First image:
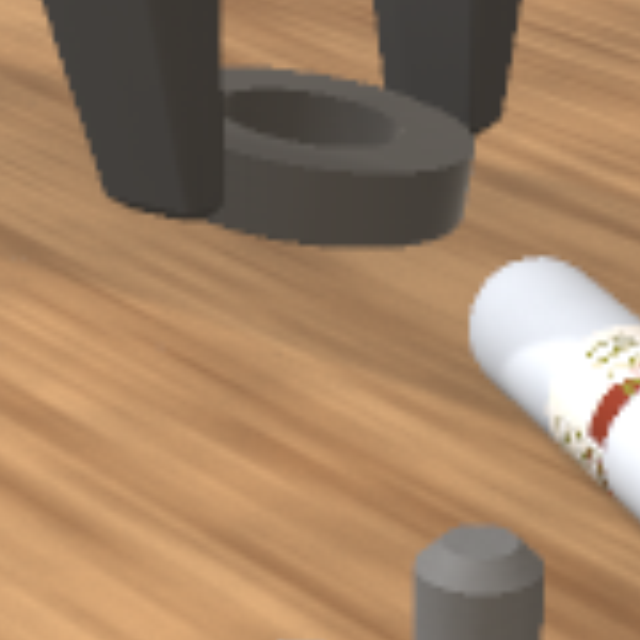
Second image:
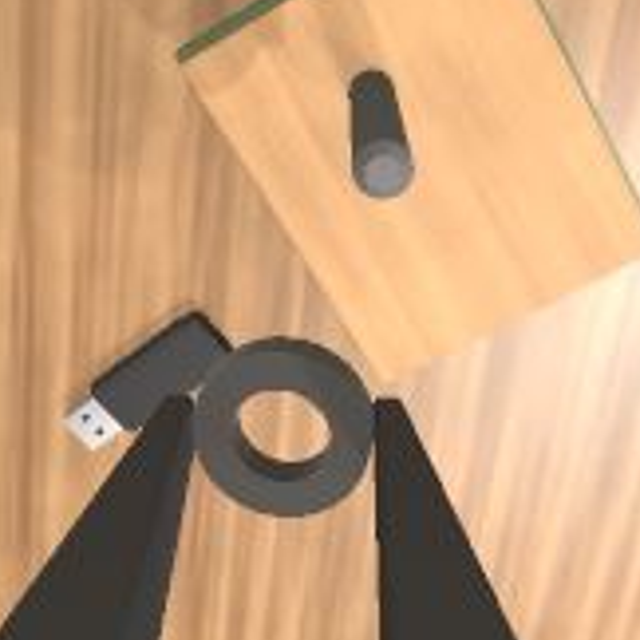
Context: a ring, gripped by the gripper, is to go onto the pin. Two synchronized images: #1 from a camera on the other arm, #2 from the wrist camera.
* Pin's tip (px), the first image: (480, 541)
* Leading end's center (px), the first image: (298, 192)
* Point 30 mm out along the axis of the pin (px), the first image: (492, 159)
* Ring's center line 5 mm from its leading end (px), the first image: (306, 134)
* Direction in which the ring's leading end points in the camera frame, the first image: [-0.15, 0.85, 0.50]
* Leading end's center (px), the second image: (287, 417)
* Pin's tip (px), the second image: (383, 174)
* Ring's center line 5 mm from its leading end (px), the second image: (281, 432)
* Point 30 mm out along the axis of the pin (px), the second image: (393, 241)
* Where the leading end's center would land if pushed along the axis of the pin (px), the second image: (291, 372)
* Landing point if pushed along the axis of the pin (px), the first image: (299, 359)

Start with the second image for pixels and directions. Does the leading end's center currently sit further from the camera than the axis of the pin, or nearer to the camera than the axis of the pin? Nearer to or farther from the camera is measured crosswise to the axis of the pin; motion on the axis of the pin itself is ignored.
Further

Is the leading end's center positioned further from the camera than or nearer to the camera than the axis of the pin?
Further

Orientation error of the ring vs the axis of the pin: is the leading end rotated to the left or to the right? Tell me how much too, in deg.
7° right

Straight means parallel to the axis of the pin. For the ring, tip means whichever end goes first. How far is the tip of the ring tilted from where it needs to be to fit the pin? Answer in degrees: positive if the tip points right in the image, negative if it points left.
+7°

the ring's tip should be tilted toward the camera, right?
yes

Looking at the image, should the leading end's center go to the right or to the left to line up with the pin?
Right

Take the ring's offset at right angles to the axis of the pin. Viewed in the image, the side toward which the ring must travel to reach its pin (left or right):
Right

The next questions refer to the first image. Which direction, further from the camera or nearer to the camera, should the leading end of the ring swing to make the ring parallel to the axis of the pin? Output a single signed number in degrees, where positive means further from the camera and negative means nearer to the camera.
2

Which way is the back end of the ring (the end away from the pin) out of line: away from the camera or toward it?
Away from the camera

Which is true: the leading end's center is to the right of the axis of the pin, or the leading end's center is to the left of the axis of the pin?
Left
